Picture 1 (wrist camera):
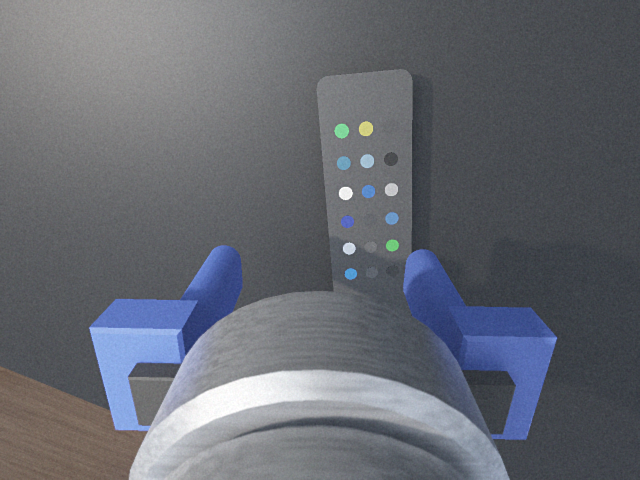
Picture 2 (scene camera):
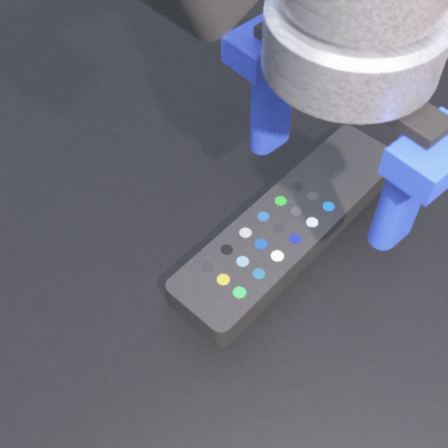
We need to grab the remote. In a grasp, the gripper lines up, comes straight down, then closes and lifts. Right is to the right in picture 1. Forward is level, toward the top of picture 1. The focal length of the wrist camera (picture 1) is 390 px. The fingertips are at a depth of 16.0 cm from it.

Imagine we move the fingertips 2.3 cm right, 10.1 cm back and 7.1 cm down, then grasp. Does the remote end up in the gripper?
No

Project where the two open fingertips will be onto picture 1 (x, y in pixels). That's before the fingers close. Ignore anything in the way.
(309, 355) and (407, 357)
